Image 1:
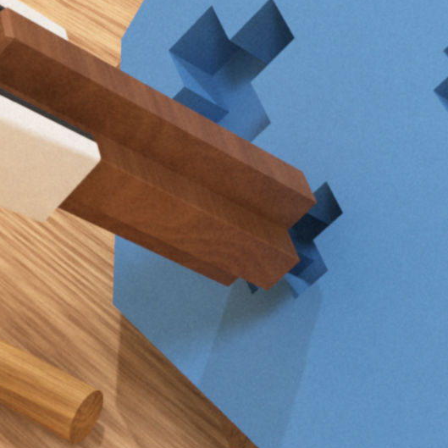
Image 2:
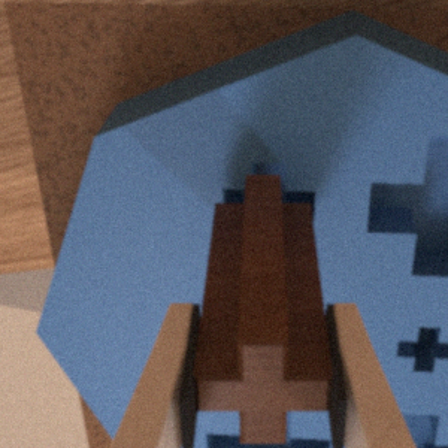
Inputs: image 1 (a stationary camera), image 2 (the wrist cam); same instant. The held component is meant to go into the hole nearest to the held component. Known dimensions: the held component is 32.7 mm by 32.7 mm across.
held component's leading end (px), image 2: (263, 216)
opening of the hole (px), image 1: (289, 238)
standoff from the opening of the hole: 9 mm

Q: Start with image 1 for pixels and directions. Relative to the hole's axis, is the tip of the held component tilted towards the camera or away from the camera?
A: towards

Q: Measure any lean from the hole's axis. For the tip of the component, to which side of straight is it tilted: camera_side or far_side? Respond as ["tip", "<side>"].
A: ["tip", "camera_side"]
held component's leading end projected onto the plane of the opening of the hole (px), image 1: (290, 242)
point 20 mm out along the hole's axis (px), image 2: (265, 233)
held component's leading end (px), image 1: (268, 231)
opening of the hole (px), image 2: (268, 205)
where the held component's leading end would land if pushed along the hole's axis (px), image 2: (264, 204)
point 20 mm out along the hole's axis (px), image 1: (236, 211)
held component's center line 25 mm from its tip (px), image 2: (263, 252)

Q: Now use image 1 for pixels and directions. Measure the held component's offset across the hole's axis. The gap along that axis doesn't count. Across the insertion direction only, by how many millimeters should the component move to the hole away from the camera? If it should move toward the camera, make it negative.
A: +1 mm
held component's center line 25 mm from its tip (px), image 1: (195, 194)
